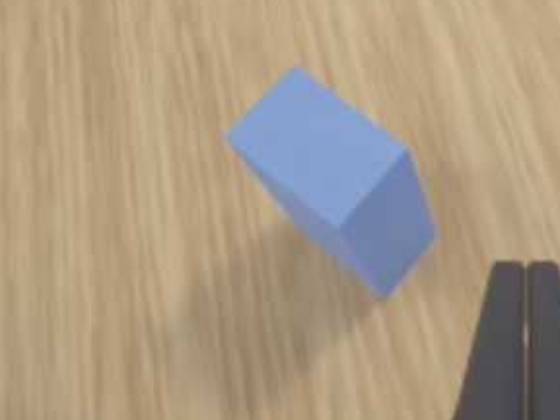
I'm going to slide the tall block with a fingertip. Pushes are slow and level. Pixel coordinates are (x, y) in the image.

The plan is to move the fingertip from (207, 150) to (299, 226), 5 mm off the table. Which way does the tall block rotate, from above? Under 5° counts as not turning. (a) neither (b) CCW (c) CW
b
